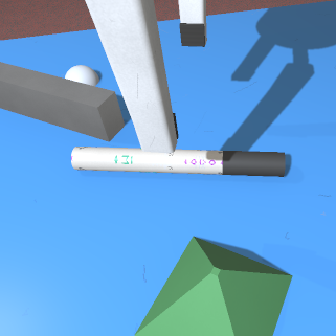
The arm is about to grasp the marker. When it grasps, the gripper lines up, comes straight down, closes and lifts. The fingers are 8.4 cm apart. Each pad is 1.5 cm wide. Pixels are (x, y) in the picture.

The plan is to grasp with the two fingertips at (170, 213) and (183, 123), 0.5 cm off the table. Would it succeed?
Yes
